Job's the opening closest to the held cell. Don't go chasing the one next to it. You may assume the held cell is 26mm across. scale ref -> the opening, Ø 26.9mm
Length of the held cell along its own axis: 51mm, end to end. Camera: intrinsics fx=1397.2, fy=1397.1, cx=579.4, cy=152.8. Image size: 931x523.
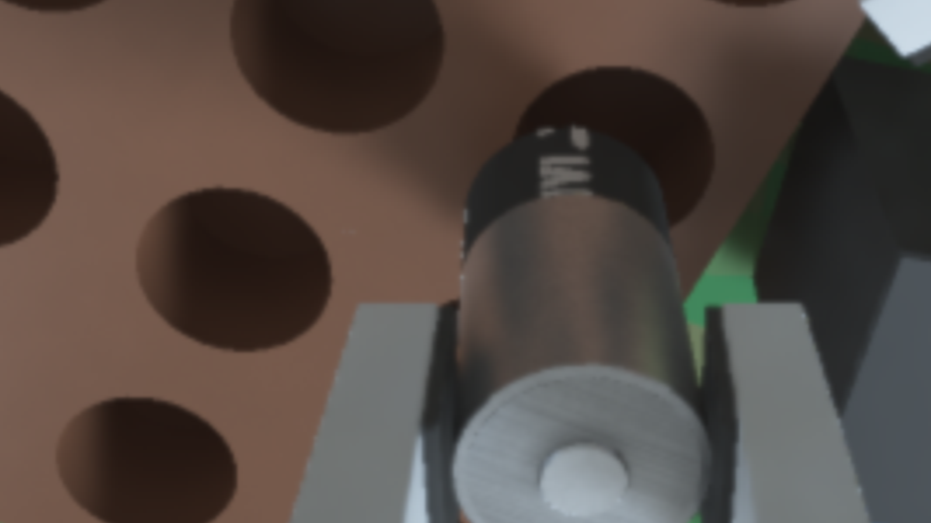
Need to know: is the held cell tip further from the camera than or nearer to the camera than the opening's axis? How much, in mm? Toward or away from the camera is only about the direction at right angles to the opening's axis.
further, 5.6 mm
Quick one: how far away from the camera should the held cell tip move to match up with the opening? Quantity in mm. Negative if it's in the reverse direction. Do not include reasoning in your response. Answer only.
-5.6
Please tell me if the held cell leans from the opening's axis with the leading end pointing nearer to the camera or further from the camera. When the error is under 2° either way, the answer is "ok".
ok
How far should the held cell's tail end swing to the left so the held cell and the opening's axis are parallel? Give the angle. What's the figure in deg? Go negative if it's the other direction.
+3
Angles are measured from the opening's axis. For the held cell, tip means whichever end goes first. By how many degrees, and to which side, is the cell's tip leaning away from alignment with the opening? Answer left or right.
3 degrees, left
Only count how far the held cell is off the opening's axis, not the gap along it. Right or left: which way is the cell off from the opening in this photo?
It's off to the left.
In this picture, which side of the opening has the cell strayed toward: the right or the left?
It has strayed toward the left.
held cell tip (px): x=564, y=215
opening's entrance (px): x=612, y=158
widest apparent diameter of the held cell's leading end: 199 px
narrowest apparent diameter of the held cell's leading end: 170 px
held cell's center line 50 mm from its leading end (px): x=583, y=473
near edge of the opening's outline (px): x=612, y=65
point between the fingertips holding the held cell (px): x=579, y=394
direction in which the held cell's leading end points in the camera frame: [-0.05, -0.47, 0.88]
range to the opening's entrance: 18.4 cm
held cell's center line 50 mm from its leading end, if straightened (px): x=559, y=473
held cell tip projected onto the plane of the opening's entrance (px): x=564, y=195
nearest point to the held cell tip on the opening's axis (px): x=613, y=177
